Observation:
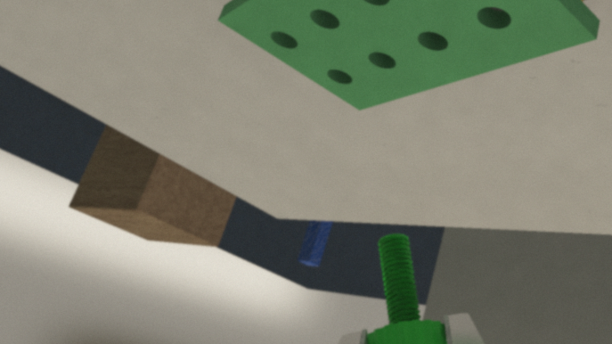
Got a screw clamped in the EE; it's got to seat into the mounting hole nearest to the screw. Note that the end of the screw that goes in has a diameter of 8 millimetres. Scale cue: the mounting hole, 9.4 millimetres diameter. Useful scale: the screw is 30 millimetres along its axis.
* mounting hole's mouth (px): (432, 41)
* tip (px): (393, 240)
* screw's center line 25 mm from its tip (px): (407, 336)
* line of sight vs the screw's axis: 65.8 degrees
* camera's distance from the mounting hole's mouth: 19.1 cm
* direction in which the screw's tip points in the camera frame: [-0.14, -0.86, 0.48]
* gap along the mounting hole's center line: 63.2 mm
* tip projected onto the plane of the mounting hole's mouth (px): (449, 33)
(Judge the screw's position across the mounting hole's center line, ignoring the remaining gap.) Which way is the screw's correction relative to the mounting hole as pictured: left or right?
Left
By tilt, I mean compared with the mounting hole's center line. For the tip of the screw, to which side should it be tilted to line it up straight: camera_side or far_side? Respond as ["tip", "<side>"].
["tip", "camera_side"]
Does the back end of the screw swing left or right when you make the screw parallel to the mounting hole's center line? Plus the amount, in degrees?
left, 21.1 degrees
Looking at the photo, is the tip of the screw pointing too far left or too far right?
It's pointing too far left.
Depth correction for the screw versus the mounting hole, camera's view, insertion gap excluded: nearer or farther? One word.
farther
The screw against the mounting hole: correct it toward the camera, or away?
away
